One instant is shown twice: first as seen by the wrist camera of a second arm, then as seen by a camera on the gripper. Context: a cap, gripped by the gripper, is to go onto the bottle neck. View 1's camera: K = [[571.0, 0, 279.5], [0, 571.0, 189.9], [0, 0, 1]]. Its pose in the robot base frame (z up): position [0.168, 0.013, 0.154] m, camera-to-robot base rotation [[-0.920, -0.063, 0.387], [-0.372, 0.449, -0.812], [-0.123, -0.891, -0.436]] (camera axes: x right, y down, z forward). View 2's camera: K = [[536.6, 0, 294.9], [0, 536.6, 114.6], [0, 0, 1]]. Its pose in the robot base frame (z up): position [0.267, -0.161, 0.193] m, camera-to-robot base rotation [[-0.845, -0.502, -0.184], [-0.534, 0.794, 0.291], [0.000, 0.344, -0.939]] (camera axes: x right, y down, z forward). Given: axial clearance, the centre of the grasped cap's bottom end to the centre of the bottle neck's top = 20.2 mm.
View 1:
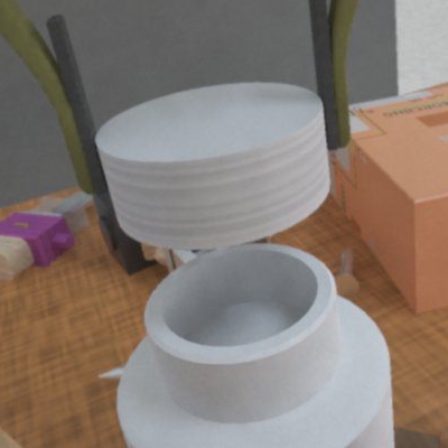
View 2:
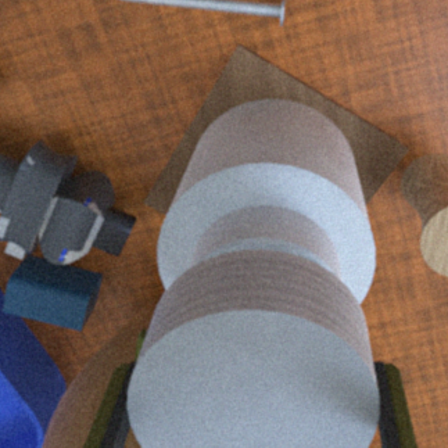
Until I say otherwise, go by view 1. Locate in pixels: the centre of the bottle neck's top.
[239, 292]
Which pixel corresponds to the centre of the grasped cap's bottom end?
[224, 193]
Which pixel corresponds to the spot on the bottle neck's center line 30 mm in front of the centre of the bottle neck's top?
[216, 169]
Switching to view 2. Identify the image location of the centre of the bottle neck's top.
[262, 310]
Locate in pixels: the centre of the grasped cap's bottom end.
[259, 340]
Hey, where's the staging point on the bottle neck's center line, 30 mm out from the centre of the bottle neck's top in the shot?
[254, 410]
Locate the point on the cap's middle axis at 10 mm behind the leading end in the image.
[256, 377]
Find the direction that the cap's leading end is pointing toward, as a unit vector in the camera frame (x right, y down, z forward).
[0.00, -0.34, 0.94]
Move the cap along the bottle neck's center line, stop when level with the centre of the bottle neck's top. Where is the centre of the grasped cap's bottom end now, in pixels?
[264, 280]
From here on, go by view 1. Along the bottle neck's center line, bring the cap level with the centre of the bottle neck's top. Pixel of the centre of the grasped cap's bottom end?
[238, 269]
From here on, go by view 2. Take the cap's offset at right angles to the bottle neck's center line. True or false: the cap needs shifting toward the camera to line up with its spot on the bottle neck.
False
